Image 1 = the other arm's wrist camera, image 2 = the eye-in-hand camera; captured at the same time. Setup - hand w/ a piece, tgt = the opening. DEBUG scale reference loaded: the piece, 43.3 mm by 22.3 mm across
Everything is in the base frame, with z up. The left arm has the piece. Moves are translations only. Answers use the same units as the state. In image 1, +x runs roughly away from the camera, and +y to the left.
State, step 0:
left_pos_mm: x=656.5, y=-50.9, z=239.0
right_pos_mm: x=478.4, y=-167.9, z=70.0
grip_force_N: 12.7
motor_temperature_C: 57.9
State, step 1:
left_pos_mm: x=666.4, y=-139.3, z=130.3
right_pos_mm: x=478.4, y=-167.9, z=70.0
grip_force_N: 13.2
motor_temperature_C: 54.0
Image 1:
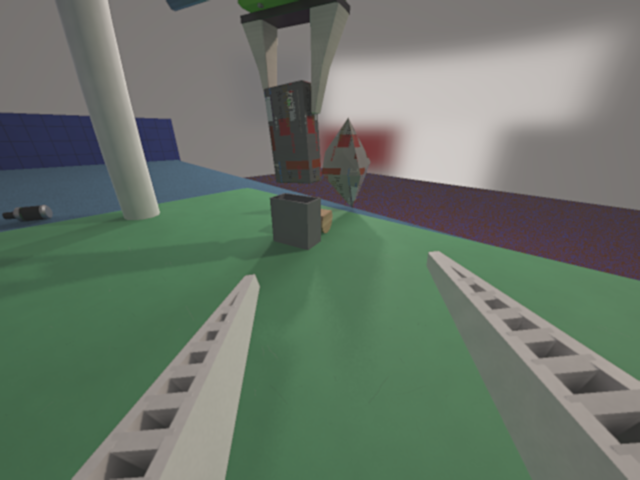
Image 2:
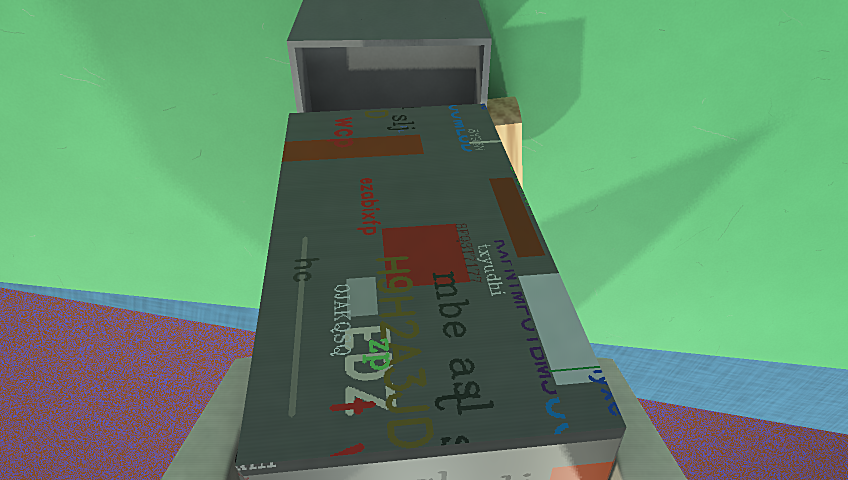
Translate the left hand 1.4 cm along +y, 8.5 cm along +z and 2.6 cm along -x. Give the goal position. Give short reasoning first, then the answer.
Now at x=666.4, y=-139.3, z=130.3
Move by x=-26.0, y=14.0, z=85.0
x: 666.4 - 26.0 = 640.4
y: -139.3 + 14.0 = -125.3
z: 130.3 + 85.0 = 215.3
So: x=640.4, y=-125.3, z=215.3
